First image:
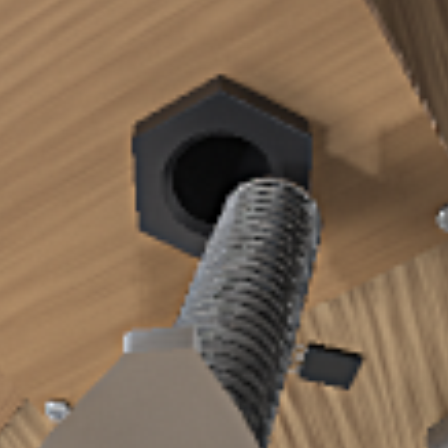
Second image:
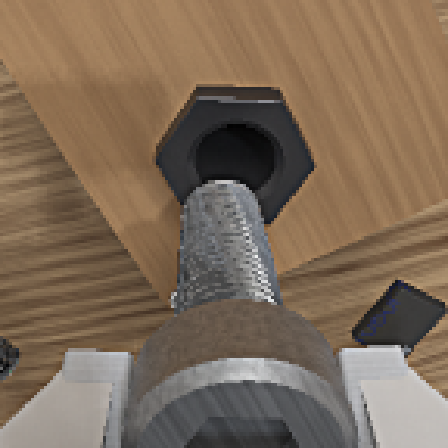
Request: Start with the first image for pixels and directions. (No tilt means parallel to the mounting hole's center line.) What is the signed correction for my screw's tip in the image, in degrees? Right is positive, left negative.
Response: -12°
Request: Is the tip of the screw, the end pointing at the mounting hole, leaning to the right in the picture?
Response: Yes
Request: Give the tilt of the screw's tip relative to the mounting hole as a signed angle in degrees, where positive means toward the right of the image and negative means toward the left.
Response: +12°
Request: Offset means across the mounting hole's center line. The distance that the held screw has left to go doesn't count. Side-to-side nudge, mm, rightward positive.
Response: -10 mm
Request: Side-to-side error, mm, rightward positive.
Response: 10 mm
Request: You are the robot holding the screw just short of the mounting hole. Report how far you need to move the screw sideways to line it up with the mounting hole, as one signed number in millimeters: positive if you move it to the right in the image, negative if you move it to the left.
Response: -10 mm
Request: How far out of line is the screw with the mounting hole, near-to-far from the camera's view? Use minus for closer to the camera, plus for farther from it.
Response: +3 mm
